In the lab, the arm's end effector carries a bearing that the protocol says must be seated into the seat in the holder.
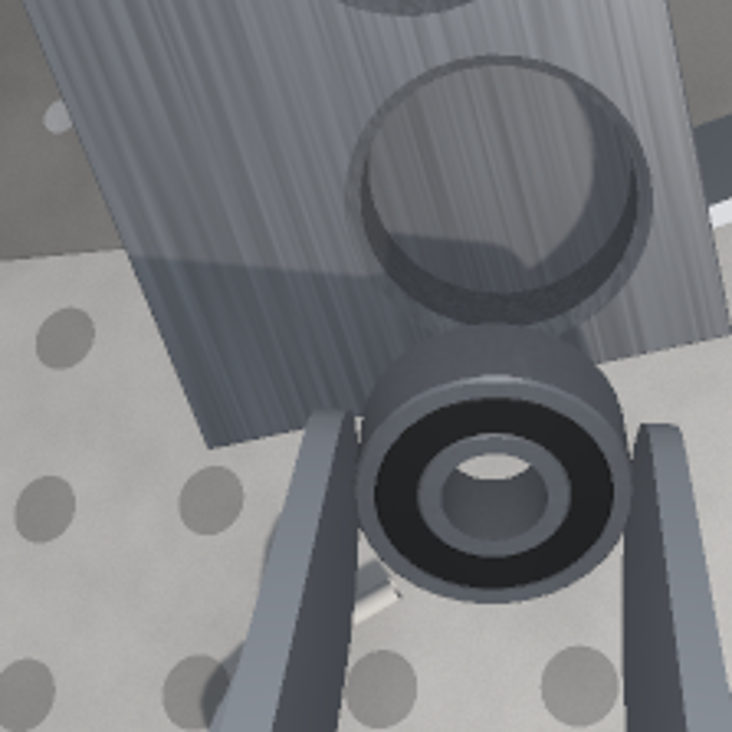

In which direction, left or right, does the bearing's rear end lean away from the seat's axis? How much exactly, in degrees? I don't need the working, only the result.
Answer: right, 1.8°
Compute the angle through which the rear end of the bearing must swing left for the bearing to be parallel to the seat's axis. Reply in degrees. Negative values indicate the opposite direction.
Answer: 1.8
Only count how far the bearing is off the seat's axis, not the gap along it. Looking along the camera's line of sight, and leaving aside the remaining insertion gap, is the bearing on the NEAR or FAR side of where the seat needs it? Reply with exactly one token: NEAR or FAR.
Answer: FAR
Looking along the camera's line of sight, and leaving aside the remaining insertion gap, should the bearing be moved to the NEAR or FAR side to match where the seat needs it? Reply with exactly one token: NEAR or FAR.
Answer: NEAR
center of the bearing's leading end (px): (492, 439)
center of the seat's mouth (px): (498, 208)
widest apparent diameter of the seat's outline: 280 px
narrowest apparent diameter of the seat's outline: 262 px
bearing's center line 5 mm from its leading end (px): (493, 472)
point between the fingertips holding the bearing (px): (493, 479)
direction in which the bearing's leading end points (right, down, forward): [-0.03, -0.51, 0.86]
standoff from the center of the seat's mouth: 5.6 mm
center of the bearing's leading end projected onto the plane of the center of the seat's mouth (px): (493, 407)
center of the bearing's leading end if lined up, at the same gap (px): (498, 232)
